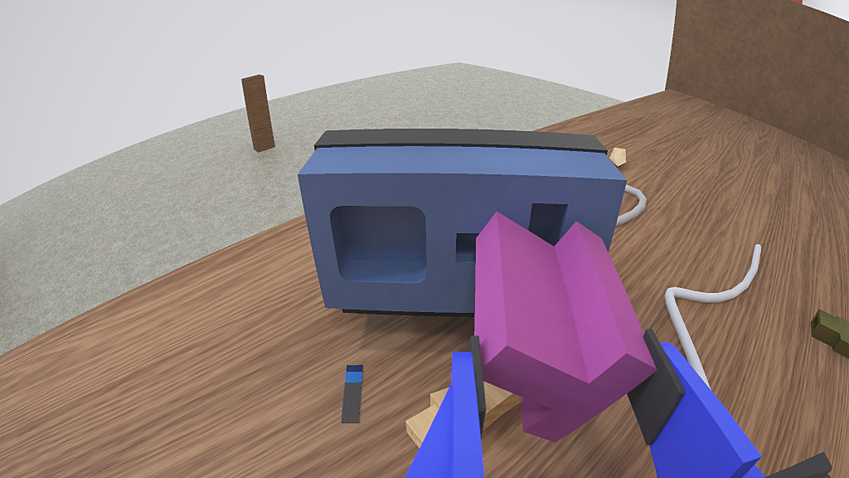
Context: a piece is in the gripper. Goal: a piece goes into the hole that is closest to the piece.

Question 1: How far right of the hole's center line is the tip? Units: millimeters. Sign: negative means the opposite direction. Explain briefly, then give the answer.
Tip at (529, 250), hole at (508, 249)
Gap along the axis ≈ 1.9 mm
Pushed straight in, it lands at (528, 247)
Its miss has a component of 19.9 px right
Scale that way ≈ 2.65 px/mm
Offset = 19.9 / 2.65 = 7.5 mm
=> 7.5
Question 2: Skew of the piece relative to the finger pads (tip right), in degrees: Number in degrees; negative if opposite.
4
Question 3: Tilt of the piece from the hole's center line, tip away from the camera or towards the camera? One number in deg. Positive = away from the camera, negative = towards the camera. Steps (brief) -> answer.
If it were straight, the piece would be seen about 37° from end-on
It's seen about 34° from end-on
Its tail end leans 37 - 34 = 3° towards the camera, so its tip points away from the camera
=> 3
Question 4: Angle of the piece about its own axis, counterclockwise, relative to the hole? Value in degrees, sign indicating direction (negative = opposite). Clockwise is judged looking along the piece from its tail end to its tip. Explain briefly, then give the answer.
Across its tip, its midline runs from (498, 285) to (562, 211)
Matched to the hole, that would run from (522, 292) to (536, 203)
So it's rolled about 30° clockwise
=> -30
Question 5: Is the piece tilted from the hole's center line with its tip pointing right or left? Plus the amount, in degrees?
Right, 2°
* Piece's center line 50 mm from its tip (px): (546, 350)
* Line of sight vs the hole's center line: 36°
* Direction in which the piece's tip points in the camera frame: [0.11, -0.52, 0.85]
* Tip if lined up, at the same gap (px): (509, 252)
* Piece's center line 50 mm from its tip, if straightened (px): (555, 356)
